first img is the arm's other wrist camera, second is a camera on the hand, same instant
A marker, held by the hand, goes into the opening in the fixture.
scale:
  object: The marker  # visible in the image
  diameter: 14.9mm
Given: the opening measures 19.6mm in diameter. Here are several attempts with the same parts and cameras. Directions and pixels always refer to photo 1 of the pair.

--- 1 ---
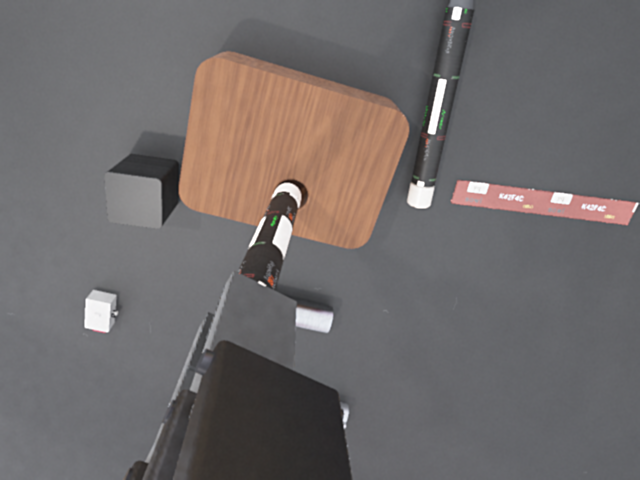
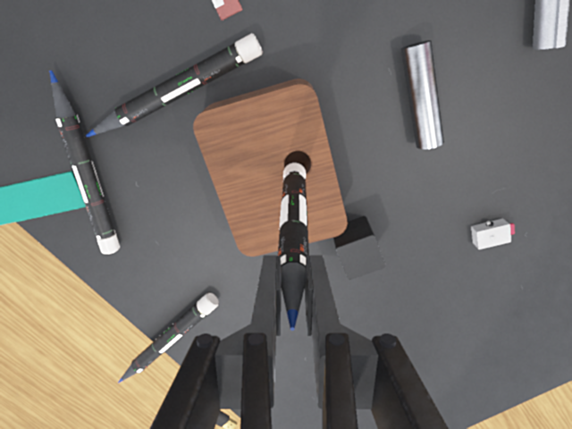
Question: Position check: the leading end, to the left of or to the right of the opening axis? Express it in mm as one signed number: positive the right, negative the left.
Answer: -2
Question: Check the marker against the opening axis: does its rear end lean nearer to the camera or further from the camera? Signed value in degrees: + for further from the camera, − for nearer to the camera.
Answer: -3
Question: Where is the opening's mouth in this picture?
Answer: (291, 195)
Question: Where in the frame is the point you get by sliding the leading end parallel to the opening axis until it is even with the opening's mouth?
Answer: (288, 189)
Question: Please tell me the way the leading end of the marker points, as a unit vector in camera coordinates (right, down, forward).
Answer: [0.05, -0.41, 0.91]

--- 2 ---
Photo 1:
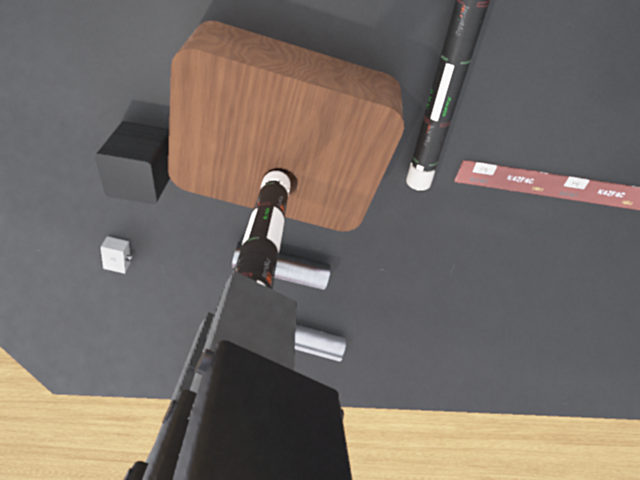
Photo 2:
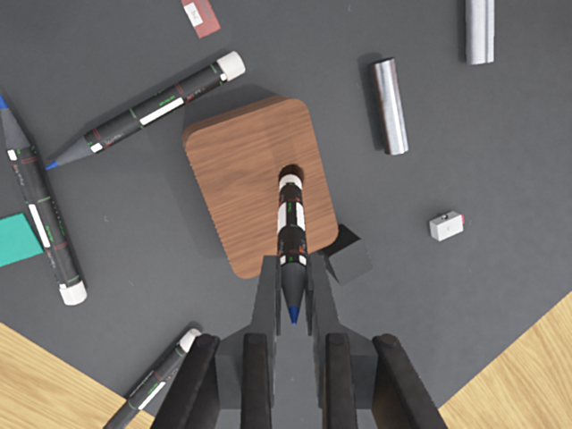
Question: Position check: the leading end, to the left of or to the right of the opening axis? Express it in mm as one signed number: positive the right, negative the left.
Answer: -2
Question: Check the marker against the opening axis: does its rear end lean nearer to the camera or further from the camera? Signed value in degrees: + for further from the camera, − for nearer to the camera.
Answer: -18
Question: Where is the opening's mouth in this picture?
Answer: (280, 183)
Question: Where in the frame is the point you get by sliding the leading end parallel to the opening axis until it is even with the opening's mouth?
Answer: (278, 176)
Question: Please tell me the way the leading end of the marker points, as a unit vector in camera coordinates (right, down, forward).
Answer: [0.00, -0.46, 0.89]
